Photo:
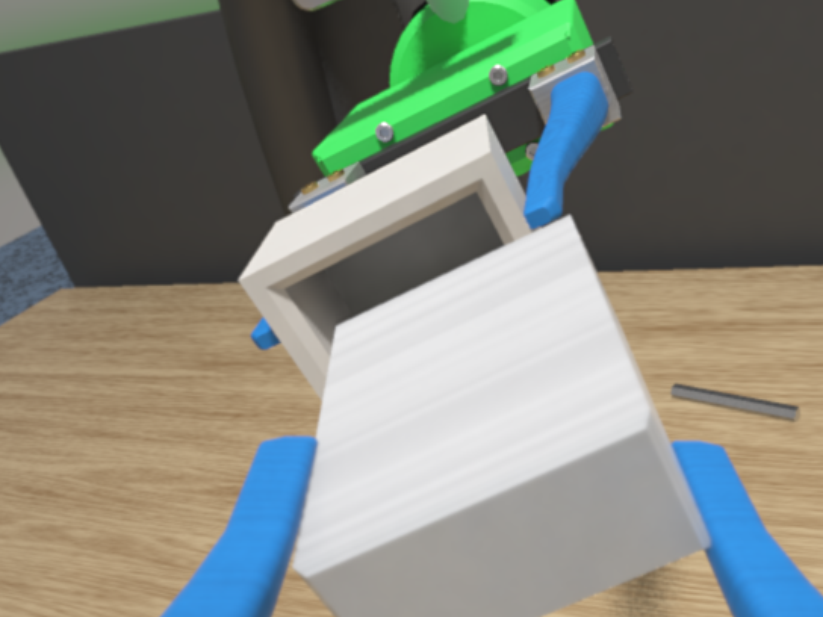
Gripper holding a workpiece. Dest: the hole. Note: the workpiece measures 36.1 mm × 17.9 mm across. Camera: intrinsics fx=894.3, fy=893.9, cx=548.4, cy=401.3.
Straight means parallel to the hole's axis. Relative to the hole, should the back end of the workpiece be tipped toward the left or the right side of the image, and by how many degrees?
Toward the left side, 2 degrees
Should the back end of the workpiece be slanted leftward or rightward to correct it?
It should be slanted leftward.
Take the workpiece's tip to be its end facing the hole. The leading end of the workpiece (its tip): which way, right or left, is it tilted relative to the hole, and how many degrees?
Left, 2°
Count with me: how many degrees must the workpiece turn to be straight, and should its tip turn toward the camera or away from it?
4 degrees, away from the camera.
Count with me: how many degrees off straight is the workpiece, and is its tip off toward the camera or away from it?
4 degrees, toward the camera.
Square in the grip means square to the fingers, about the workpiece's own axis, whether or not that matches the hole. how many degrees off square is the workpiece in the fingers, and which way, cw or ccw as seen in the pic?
28° ccw
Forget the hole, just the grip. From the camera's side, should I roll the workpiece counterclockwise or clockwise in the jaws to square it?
clockwise
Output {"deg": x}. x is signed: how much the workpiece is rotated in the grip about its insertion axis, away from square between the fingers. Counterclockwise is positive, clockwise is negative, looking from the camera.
{"deg": 28}
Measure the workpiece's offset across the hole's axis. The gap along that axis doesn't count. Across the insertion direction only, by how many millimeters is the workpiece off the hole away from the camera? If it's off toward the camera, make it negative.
-5.6 mm
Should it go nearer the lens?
No
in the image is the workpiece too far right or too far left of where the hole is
too far right
